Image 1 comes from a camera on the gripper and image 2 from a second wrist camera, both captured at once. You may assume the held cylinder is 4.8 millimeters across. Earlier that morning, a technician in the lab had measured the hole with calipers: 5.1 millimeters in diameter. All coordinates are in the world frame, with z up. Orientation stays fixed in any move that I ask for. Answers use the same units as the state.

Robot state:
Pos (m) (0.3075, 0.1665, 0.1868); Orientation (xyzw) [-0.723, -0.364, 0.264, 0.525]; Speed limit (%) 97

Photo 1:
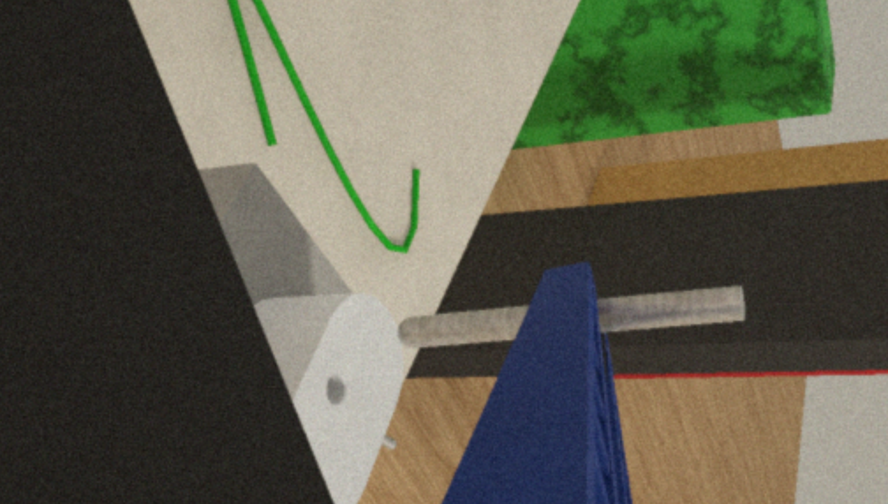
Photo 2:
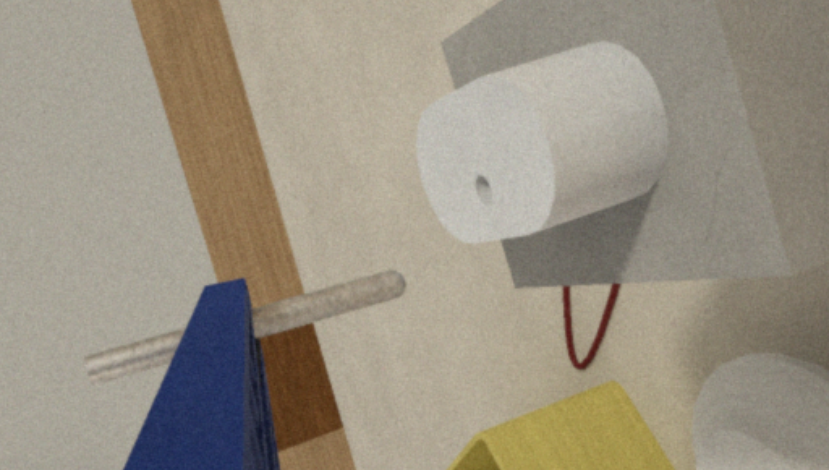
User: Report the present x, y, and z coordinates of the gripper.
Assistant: (0.3075, 0.1665, 0.1868)
